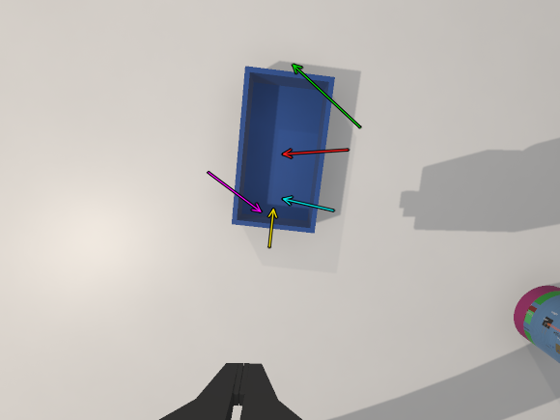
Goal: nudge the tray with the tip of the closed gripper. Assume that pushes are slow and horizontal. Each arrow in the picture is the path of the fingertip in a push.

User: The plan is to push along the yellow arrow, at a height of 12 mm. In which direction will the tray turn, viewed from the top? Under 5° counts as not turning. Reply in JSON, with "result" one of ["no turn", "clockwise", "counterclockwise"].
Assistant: {"result": "no turn"}
